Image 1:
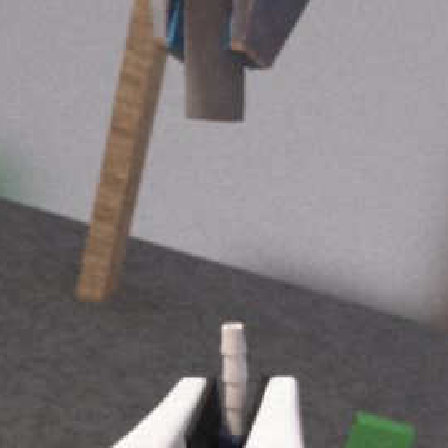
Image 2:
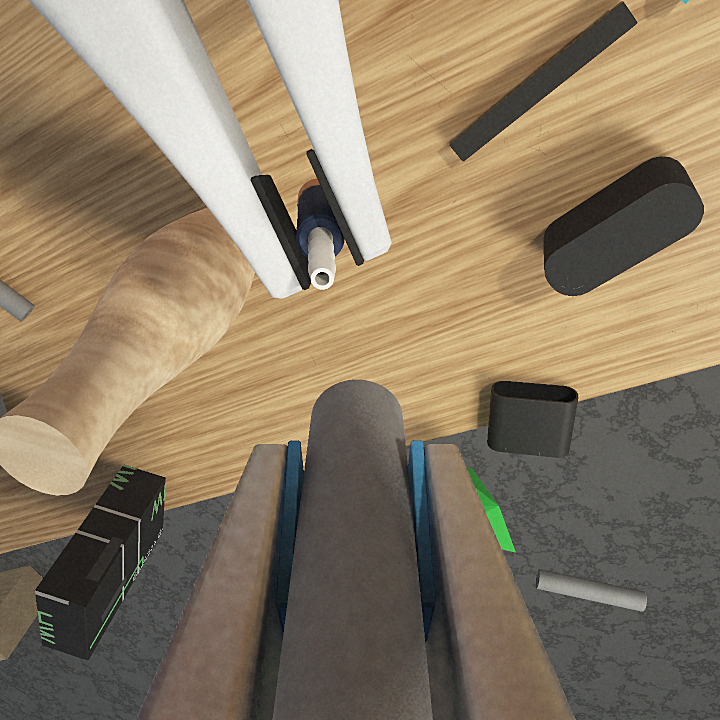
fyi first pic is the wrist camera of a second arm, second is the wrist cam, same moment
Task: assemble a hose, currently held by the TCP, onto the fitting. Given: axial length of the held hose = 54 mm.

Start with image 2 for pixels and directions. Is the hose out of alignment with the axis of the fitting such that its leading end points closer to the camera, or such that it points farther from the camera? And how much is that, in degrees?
0 degrees
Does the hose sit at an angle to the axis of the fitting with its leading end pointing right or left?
right
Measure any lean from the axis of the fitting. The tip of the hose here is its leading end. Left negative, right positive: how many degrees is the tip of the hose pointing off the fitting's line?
4°
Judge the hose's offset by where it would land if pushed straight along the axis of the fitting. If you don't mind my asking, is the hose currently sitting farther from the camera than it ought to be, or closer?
farther
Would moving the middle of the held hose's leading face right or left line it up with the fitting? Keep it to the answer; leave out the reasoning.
left
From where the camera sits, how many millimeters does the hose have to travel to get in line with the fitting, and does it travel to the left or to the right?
3.0 mm, to the left
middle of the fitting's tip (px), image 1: (232, 326)
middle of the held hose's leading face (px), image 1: (215, 119)
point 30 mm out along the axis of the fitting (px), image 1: (222, 158)
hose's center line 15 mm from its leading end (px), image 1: (214, 25)
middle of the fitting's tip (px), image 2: (322, 278)
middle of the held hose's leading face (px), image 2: (357, 418)
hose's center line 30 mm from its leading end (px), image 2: (353, 646)
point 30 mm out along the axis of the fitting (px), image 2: (326, 368)
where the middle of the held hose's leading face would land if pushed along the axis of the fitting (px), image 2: (342, 296)
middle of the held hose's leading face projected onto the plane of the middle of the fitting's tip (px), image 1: (227, 320)
